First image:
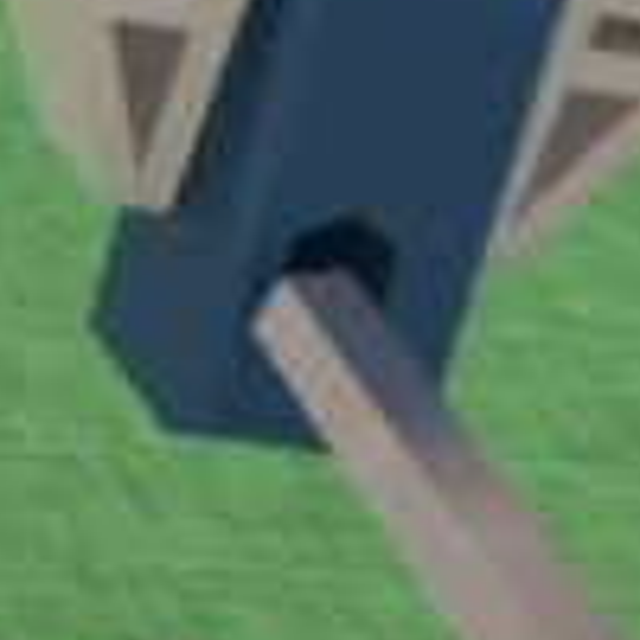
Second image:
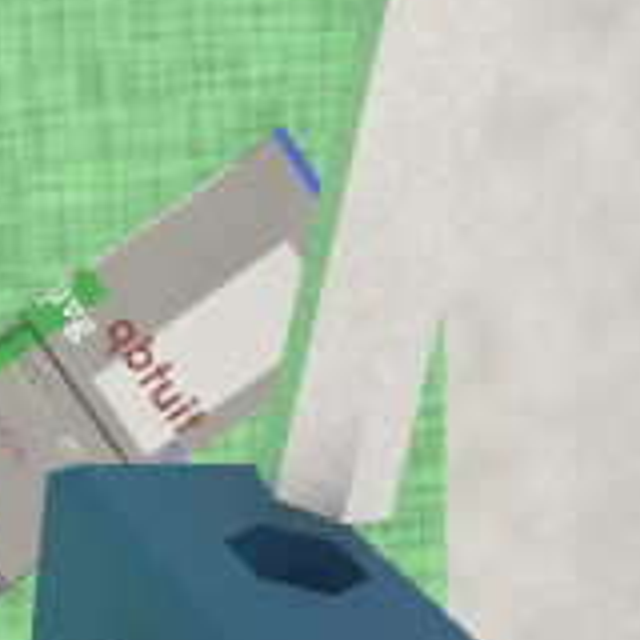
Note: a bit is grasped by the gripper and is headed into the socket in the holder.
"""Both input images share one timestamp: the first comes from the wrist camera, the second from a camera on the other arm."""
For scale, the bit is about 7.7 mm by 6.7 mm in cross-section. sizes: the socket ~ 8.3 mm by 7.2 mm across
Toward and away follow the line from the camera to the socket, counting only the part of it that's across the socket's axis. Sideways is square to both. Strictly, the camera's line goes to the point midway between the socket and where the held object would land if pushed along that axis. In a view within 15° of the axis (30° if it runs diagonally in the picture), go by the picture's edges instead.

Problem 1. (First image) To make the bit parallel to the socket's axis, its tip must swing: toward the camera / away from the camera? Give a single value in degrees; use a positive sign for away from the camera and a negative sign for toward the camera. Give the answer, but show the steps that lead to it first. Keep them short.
If it were straight, the bit would be seen about 37° from end-on
It's seen about 33° from end-on
Its rear end leans 37 - 33 = 4° toward the camera, so its tip points away from the camera
Final answer: -4
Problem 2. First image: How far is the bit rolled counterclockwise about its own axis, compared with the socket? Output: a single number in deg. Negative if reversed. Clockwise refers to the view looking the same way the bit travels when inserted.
-14
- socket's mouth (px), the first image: (337, 273)
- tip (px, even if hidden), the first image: (312, 320)
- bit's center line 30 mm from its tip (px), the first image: (517, 606)
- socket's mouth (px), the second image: (296, 558)
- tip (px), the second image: (320, 500)
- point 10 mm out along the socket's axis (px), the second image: (315, 413)
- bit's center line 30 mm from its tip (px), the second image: (426, 51)
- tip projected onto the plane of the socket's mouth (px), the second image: (314, 540)
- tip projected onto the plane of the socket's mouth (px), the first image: (293, 298)
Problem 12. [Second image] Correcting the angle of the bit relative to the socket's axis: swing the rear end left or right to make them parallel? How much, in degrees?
left, 4 deg
